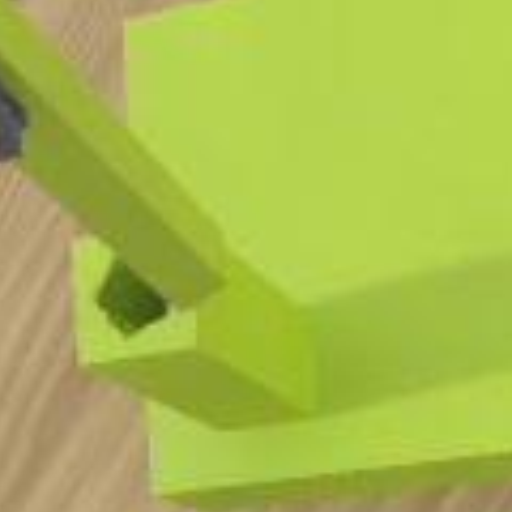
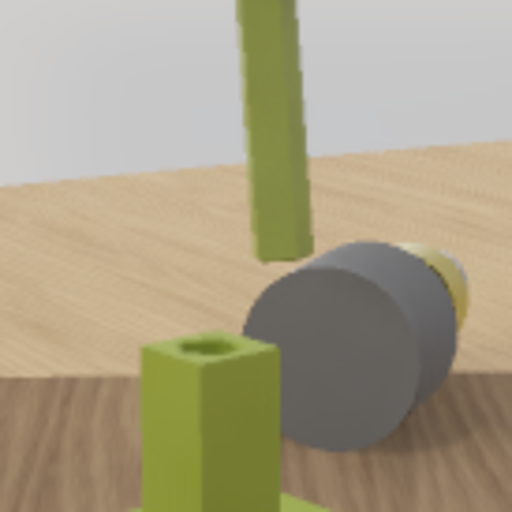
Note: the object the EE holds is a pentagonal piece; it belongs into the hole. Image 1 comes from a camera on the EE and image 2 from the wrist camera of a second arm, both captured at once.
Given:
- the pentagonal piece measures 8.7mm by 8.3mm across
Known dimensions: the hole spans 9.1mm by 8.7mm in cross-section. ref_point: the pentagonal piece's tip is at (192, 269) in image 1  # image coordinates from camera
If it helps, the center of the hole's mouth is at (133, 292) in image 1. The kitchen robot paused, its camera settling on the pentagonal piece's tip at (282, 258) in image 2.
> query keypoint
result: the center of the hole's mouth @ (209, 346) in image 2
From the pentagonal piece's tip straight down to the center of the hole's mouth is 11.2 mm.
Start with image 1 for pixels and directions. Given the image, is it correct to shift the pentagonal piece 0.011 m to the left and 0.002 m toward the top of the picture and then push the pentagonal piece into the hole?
Not yet. Swing the pentagonal piece's back end 6.1 degrees toward the bottom of the picture, pivoting on its tip. Twist it 4.3 degrees clockwise, as seen from its back end. Then make that move, and slide it straight in.
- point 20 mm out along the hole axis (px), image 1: (45, 238)
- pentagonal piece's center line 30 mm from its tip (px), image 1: (47, 127)
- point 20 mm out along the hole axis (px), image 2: (208, 203)
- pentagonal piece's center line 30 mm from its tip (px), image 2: (267, 44)
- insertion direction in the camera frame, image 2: [0.00, 0.97, 0.24]
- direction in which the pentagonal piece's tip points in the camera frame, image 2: [0.07, 0.98, 0.16]
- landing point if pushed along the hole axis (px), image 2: (282, 336)
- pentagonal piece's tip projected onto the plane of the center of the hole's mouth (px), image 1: (232, 298)
